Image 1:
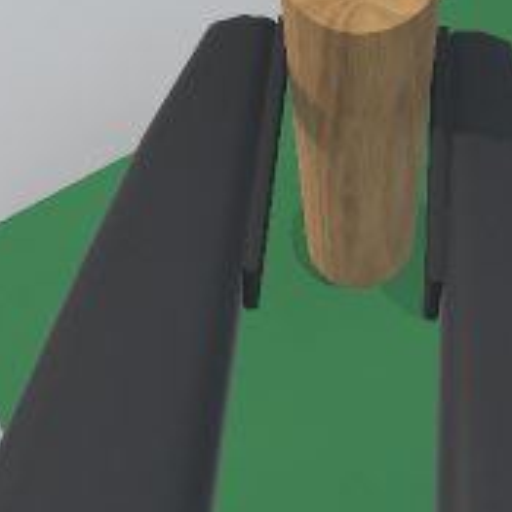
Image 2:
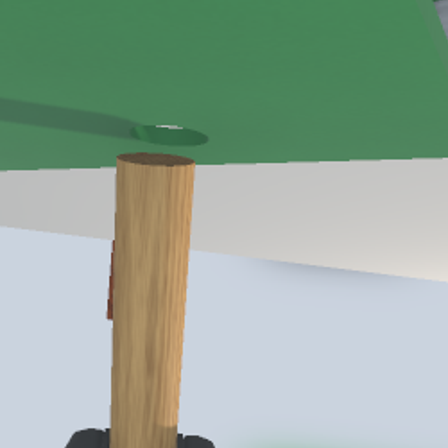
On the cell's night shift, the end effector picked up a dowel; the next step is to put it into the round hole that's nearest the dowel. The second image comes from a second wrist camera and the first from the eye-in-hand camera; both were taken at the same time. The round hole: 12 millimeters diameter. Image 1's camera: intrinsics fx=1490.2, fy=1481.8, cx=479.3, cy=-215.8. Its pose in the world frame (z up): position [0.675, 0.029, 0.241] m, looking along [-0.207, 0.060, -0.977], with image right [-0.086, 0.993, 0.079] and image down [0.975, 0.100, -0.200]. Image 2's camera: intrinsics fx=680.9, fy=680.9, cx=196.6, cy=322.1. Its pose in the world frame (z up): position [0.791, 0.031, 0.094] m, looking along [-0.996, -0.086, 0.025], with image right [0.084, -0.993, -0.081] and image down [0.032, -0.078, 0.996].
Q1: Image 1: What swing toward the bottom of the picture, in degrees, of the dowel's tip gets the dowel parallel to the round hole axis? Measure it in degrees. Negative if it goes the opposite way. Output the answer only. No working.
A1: -21
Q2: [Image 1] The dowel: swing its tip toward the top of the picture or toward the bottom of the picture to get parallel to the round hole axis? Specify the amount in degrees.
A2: Up, 21°
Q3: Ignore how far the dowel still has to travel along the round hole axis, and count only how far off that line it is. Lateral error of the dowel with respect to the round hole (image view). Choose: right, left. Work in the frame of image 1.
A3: Right
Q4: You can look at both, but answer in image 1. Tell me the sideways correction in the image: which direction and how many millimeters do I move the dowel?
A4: Left, 2 mm
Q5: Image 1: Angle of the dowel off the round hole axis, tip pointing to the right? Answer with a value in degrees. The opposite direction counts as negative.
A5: 0
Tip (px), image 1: (360, 234)
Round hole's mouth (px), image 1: (346, 231)
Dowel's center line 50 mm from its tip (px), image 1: (360, 60)
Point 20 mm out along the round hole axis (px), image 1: (344, 250)
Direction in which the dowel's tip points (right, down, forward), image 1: [-0.07, 0.54, 0.84]
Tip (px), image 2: (155, 159)
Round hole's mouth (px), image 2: (168, 136)
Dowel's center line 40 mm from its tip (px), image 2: (145, 398)
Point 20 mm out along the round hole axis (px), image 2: (157, 272)
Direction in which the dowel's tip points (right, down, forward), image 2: [0.07, -0.92, -0.38]
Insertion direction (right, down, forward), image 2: [0.08, -1.00, -0.02]
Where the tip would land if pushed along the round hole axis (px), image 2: (157, 135)
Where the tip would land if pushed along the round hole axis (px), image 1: (360, 231)
